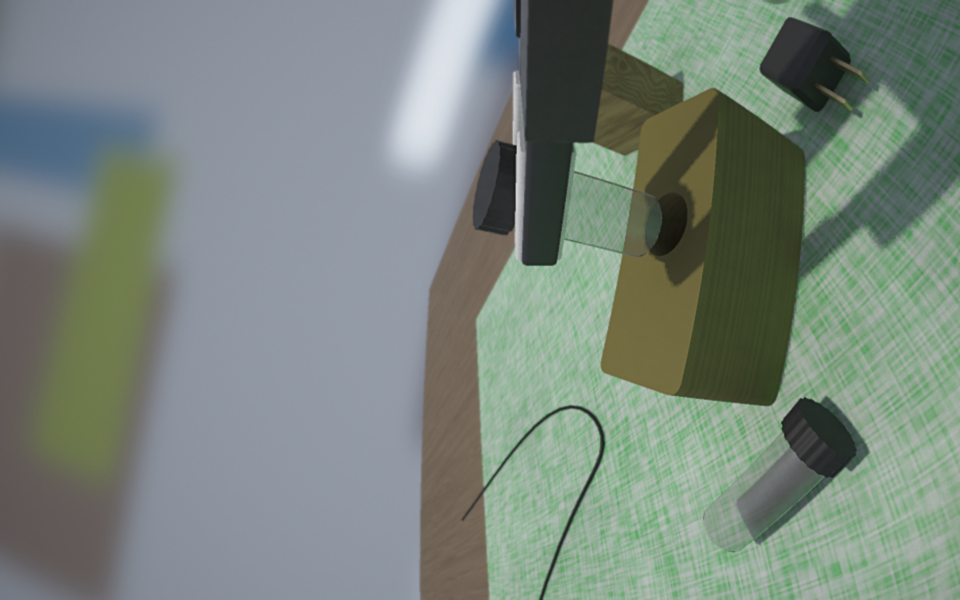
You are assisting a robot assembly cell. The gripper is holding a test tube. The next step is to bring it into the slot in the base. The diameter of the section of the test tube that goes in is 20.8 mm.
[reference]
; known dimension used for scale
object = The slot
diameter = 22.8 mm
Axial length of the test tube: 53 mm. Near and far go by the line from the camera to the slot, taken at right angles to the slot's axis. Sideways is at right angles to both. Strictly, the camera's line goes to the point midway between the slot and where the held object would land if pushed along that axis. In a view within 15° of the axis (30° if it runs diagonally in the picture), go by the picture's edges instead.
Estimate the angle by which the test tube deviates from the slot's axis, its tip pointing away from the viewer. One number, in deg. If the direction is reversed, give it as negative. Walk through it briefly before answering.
If it were straight, the test tube would be seen about 56° from end-on
It's seen about 58° from end-on
Its back end leans 58 - 56 = 2° away from the viewer, so its tip points toward the viewer
So: -2
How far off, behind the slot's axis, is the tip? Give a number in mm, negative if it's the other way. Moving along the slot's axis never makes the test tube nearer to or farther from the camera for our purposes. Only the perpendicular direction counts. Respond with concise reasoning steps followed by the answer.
Tip at (644, 226), slot at (665, 223)
Gap along the axis ≈ 10.7 mm
Pushed straight in, it lands at (668, 235)
Its miss has a component of 7.5 px toward the viewer
Scale that way ≈ 1.75 px/mm
Offset = 7.5 / 1.75 = 4.3 mm
So: -4.3
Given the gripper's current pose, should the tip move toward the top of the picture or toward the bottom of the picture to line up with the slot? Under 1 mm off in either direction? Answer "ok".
up
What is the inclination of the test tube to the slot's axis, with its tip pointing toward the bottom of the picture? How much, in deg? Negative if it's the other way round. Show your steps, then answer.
Tip at (644, 226)
50 mm back along its center line: (496, 187)
If it were straight, that would be at (499, 177)
The difference has a component of 10.4 px toward the bottom of the picture
At about 3.55 px/mm, that's 10.4 / 3.55 = 2.9 mm
Its back end leans asin(2.9 / 50) = 3° that way, so its tip points toward the top of the picture
So: -3
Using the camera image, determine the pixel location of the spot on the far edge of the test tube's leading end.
(630, 221)
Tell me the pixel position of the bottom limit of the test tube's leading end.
(635, 254)
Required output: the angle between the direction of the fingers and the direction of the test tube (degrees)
71
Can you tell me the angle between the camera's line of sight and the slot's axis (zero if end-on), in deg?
54
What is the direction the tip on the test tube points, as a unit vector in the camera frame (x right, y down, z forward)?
[0.95, 0.17, 0.26]
